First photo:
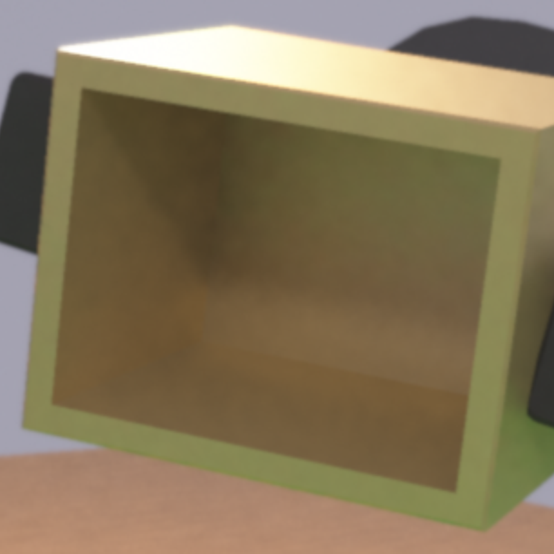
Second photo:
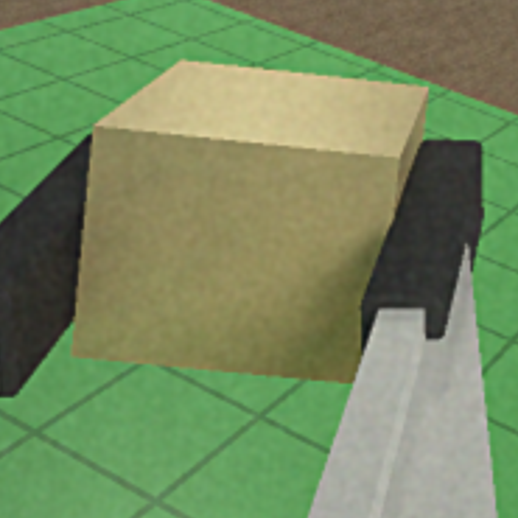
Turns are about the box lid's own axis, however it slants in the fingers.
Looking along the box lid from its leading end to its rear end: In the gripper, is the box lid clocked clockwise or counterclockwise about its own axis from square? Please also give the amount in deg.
6° counterclockwise

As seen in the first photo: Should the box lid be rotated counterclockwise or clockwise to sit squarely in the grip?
Clockwise

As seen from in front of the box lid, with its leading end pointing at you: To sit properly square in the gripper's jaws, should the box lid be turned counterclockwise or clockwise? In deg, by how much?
6° clockwise
